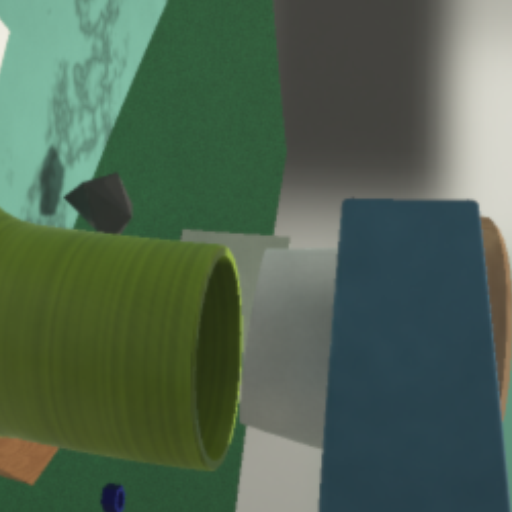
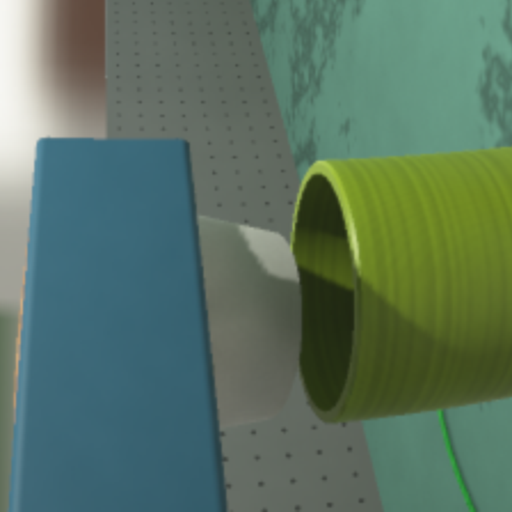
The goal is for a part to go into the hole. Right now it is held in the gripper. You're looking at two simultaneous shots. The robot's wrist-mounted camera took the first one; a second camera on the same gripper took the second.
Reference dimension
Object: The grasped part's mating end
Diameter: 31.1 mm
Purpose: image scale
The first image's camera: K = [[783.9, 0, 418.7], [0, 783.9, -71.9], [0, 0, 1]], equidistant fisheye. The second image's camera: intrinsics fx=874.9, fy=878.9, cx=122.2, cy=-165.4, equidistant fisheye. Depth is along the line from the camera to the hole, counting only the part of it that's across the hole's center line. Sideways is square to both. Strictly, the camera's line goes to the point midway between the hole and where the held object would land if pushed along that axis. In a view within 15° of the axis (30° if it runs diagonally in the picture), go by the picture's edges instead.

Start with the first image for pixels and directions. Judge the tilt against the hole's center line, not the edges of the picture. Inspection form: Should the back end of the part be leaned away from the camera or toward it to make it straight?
The back end should be leaned 6° toward the camera.
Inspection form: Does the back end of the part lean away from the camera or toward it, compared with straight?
The back end leans 6° away from the camera.
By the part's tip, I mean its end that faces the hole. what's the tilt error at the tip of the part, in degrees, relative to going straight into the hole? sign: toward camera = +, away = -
+6°
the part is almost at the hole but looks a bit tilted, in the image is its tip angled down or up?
its tip is angled up.
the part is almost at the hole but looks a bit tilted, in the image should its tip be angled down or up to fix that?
its tip should be angled down.
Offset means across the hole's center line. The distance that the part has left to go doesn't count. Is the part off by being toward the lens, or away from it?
Toward the lens, 6 mm.
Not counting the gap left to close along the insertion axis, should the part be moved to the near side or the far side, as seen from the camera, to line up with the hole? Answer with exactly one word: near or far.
far
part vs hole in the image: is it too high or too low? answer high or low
high
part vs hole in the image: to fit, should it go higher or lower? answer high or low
low
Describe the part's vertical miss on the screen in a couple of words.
Too far up
